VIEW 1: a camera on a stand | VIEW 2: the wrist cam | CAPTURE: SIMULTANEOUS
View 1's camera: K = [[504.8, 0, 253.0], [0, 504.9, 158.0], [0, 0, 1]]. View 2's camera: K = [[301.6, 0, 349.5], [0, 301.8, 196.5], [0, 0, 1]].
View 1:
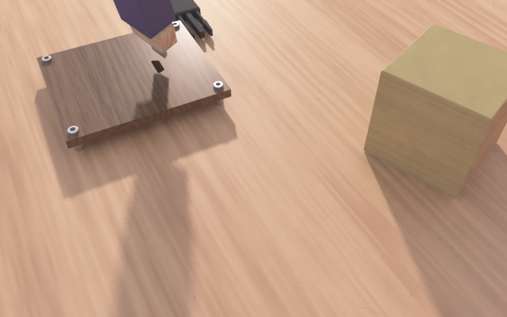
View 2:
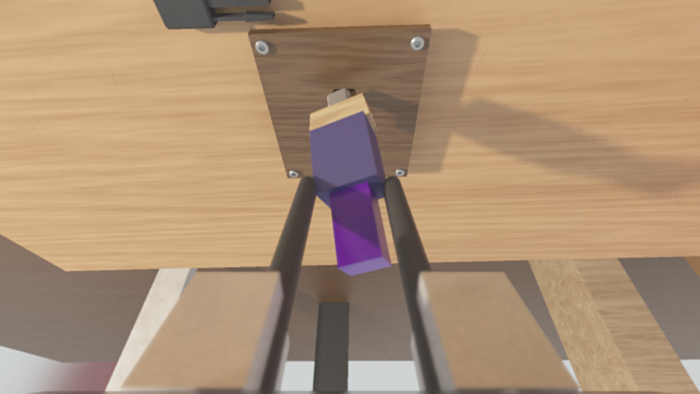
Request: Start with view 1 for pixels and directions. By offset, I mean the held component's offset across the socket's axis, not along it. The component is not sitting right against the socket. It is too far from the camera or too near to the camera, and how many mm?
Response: Too far from the camera, by 4 mm.
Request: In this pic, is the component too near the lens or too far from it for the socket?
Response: Too far
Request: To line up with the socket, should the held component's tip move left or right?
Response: left
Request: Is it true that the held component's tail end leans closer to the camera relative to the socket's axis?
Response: yes
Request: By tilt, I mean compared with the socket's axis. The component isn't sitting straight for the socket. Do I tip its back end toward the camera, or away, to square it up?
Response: Away
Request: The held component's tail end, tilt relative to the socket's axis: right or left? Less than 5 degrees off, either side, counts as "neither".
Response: left
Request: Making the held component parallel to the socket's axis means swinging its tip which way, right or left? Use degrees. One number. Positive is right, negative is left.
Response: -8
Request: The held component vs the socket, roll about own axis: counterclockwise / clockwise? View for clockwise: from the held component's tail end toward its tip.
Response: counterclockwise
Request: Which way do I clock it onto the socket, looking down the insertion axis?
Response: Clockwise
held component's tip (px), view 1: [160, 52]
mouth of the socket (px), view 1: [158, 66]
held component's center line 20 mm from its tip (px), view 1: [151, 28]
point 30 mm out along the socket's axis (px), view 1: [150, 22]
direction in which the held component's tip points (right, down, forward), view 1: [0.10, 0.52, 0.85]
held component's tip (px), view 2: [337, 93]
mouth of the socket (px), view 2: [344, 92]
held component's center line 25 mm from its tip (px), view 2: [343, 131]
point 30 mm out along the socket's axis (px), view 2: [342, 129]
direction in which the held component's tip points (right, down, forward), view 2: [-0.13, -0.86, 0.49]
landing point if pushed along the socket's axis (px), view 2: [337, 86]
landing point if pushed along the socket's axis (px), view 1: [162, 61]
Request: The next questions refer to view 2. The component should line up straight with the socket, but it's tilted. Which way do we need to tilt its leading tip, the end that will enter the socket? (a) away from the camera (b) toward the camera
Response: a
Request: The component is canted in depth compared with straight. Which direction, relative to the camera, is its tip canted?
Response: Toward the camera
